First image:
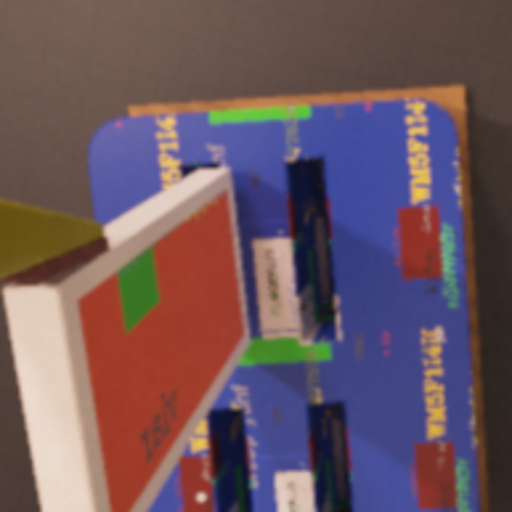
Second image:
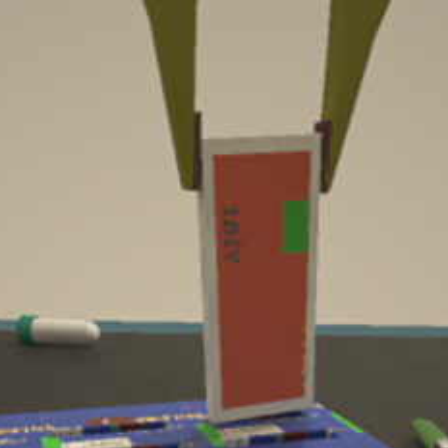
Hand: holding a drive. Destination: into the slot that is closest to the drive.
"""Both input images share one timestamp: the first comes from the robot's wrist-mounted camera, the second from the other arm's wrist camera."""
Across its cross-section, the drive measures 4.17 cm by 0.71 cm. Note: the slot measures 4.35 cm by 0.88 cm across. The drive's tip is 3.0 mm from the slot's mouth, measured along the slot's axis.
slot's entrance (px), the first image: (209, 257)
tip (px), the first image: (225, 257)
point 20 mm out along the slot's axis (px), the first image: (185, 274)
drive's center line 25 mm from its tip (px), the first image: (197, 288)
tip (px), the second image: (260, 412)
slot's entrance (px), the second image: (255, 416)
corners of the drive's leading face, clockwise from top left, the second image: (207, 418), (304, 402), (312, 407), (213, 424)
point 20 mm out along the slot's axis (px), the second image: (258, 367)
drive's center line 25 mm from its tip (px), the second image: (260, 350)
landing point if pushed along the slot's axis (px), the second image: (260, 420)
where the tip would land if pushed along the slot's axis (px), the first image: (228, 255)

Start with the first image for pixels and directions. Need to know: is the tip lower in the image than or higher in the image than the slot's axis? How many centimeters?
0.1 cm higher

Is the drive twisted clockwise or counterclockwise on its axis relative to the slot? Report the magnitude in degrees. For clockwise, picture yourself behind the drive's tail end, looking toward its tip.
0°

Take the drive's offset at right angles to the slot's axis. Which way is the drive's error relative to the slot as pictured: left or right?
Right

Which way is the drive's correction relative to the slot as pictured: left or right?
Left

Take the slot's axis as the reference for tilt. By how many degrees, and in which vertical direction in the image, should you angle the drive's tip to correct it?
4° down

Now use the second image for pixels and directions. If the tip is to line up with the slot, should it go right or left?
left

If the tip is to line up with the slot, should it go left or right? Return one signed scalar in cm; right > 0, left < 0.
-0.2
